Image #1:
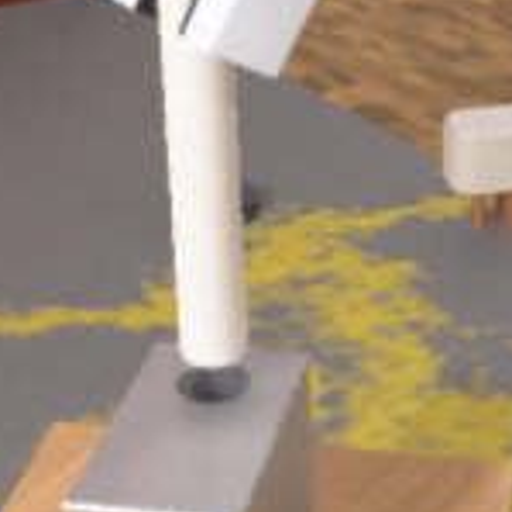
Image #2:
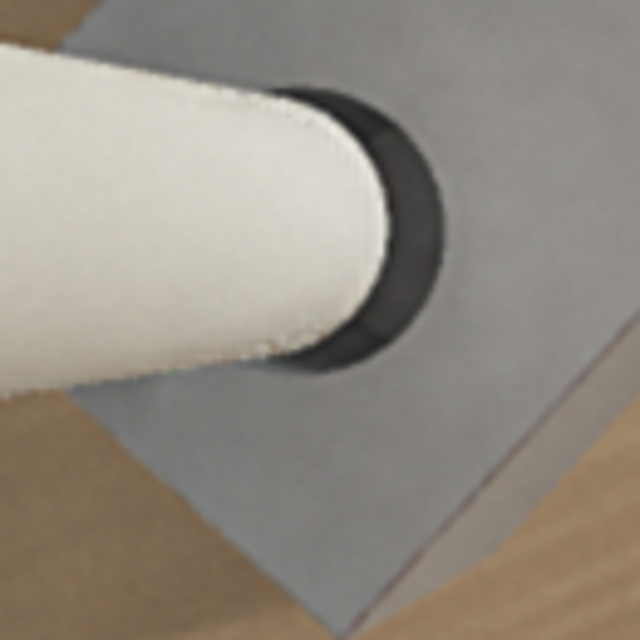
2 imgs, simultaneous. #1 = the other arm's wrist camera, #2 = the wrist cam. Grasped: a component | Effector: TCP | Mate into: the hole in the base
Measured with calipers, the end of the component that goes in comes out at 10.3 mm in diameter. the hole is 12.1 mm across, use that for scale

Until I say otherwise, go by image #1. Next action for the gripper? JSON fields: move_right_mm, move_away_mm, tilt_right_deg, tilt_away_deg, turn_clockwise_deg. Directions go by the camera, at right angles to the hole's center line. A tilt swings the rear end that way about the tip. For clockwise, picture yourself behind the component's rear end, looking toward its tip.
{"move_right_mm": -0.3, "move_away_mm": 0.0, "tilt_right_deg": 0, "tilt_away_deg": 0, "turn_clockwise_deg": 0}
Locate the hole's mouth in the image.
x=214, y=382
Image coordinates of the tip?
x=214, y=352
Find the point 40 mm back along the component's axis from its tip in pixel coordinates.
x=201, y=110
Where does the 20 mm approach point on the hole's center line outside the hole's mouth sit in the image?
x=207, y=267
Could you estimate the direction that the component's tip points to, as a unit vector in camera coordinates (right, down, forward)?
[0.04, 0.91, 0.41]
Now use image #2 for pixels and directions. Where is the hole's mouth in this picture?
x=300, y=231
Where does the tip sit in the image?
x=261, y=226
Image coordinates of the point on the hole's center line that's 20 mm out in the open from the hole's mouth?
x=167, y=228
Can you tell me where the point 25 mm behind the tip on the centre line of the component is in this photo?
x=64, y=222
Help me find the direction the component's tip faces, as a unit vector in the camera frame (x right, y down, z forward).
[-0.02, 0.00, 1.00]
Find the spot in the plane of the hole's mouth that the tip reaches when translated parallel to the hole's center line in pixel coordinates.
x=293, y=226
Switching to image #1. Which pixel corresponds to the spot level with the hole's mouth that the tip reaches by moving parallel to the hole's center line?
x=216, y=382
